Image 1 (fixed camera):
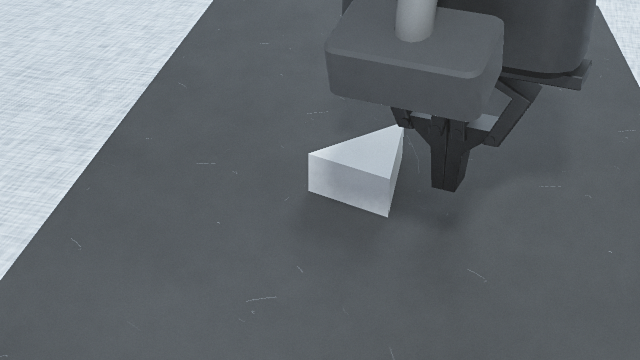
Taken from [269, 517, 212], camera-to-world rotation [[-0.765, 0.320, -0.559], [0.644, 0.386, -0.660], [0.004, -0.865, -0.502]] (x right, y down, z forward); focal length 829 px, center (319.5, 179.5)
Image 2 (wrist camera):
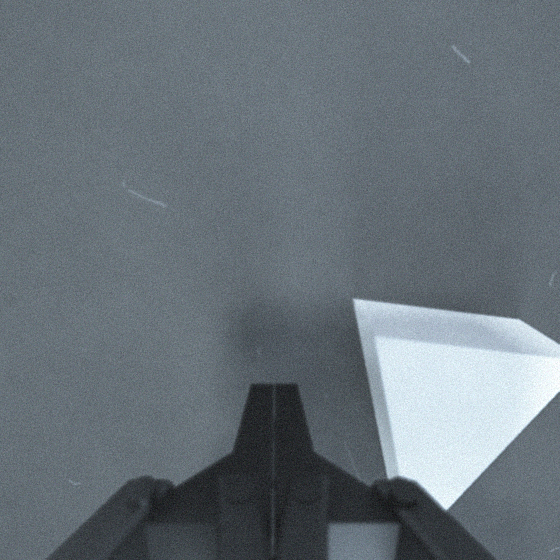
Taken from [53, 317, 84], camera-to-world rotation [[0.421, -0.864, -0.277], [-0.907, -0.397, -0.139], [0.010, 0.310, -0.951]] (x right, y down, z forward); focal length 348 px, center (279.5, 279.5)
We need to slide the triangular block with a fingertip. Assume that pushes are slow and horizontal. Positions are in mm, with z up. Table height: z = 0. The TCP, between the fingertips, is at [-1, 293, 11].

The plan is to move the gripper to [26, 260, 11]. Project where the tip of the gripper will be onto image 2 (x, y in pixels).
[444, 375]

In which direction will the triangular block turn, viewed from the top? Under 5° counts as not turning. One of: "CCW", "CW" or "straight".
CW

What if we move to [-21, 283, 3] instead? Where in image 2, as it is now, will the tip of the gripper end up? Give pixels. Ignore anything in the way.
[275, 456]

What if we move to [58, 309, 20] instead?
[329, 153]

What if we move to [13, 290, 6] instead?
[307, 361]

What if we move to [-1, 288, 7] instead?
[290, 408]
